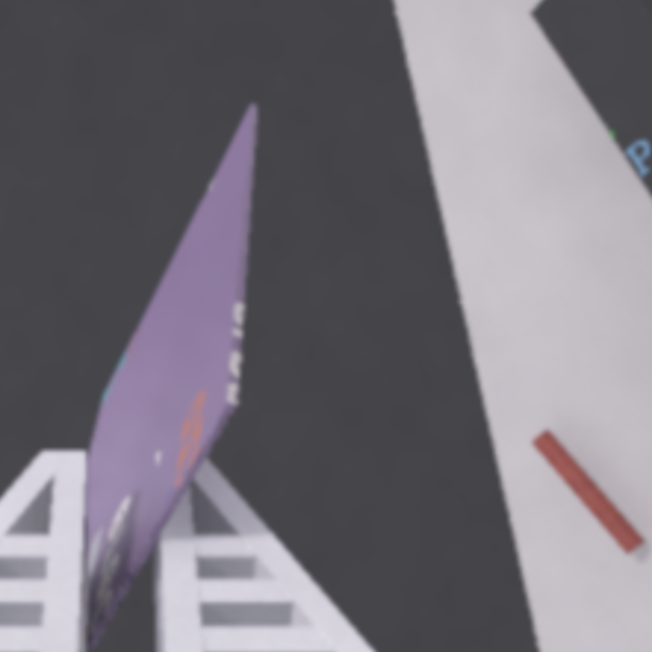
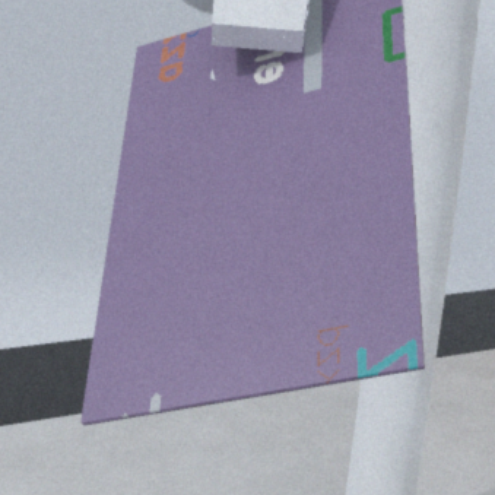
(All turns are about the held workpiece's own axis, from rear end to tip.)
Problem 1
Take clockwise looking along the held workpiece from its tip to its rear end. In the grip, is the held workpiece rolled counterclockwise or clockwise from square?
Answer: counterclockwise
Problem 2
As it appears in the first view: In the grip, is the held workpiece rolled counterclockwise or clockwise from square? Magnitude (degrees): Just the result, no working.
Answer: clockwise, 24 degrees
